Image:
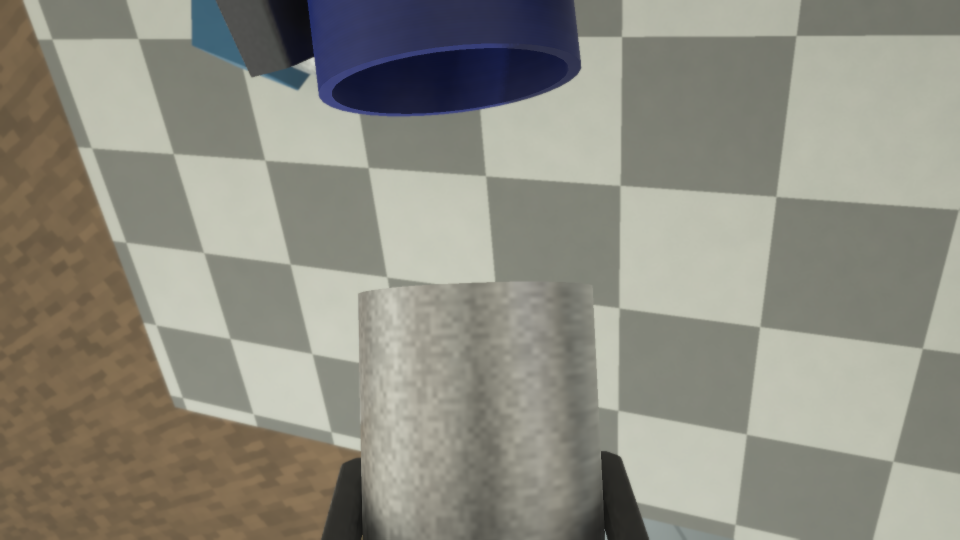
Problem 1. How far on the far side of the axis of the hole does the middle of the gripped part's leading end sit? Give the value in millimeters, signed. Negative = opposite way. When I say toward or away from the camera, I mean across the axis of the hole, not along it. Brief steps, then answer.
Tip at (475, 291), hole at (450, 85)
Gap along the axis ≈ 25.6 mm
Pushed straight in, it lands at (451, 85)
Its miss has a component of 0.1 px farther from the camera
Scale that way ≈ 2.02 px/mm
Offset = 0.1 / 2.02 = 0.0 mm
Answer: 0.0
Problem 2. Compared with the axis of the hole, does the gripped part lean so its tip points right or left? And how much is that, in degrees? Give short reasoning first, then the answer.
Tip at (475, 291)
20 mm back along its center line: (481, 456)
If it were straight, that would be at (494, 451)
The difference has a component of 13.3 px left
At about 8.16 px/mm, that's 13.3 / 8.16 = 1.6 mm
Its back end leans asin(1.6 / 20) = 5° that way, so its tip points right
Answer: 5 degrees right
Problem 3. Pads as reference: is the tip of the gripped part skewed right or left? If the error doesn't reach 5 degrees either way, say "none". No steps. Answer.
none
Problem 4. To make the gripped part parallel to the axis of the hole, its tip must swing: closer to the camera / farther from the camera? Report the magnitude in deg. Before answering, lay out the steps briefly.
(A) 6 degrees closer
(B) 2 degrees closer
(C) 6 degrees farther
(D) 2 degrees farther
Tip at (475, 291)
20 mm back along its center line: (481, 456)
If it were straight, that would be at (494, 451)
The difference has a component of 4.3 px closer to the camera
At about 2.14 px/mm, that's 4.3 / 2.14 = 2.0 mm
Its back end leans asin(2.0 / 20) = 6° that way, so its tip points farther from the camera
Answer: A
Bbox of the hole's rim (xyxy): [331, 48, 567, 113]
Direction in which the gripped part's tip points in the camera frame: [-0.03, -1.00, 0.09]
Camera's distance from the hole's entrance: 9.2 cm
